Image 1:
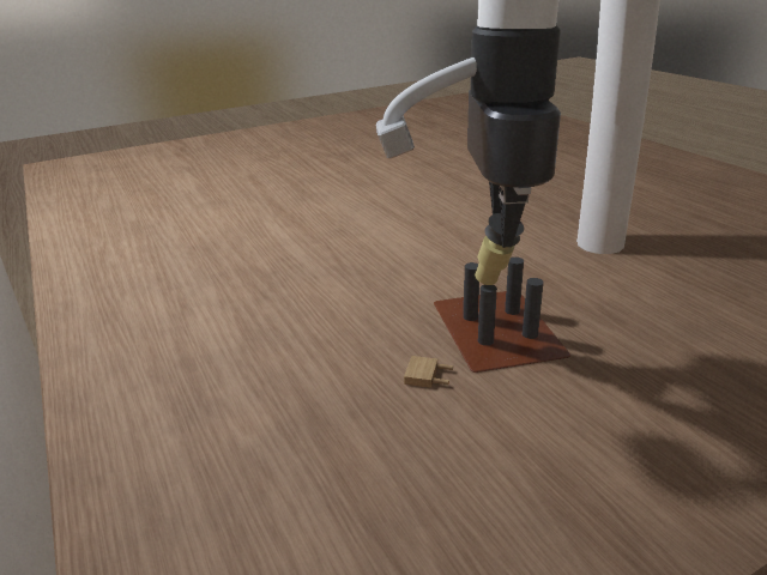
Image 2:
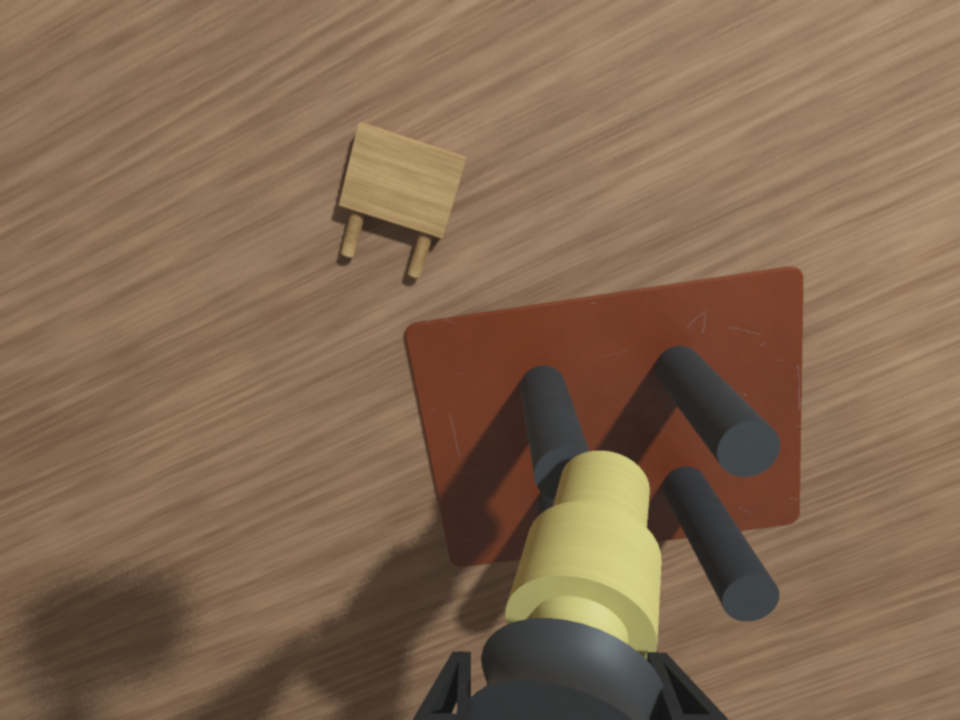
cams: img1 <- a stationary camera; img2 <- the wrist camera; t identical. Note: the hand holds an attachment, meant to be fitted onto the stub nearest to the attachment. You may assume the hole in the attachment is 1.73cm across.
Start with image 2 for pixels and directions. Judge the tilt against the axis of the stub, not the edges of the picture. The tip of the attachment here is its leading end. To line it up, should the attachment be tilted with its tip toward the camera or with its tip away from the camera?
Tilt it 5° with its tip away from the camera.
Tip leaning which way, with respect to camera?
Toward the camera.
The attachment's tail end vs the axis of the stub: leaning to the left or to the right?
left
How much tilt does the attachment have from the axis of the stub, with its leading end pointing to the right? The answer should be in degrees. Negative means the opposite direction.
+19
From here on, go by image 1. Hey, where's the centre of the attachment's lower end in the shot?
[486, 277]
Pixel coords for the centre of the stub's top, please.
[488, 287]
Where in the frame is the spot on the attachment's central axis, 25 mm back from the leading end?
[493, 259]
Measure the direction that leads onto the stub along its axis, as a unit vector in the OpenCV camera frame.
[0.04, 0.87, 0.49]
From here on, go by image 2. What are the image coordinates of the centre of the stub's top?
[564, 474]
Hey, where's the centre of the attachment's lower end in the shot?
[604, 485]
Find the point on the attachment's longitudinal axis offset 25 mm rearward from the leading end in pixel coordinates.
[591, 556]
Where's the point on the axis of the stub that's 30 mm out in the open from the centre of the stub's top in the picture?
[581, 542]
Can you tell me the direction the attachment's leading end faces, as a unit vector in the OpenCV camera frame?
[0.28, -0.47, 0.83]
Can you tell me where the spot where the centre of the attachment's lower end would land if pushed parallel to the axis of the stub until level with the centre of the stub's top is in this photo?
[599, 472]
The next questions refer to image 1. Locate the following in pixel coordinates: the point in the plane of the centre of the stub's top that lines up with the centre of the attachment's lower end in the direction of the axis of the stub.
[486, 283]
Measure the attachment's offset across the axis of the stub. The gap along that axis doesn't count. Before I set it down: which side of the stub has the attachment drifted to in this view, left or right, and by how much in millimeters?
Left, 2.8 millimeters
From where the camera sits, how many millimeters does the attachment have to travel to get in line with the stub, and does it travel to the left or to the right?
2.8 mm, to the right
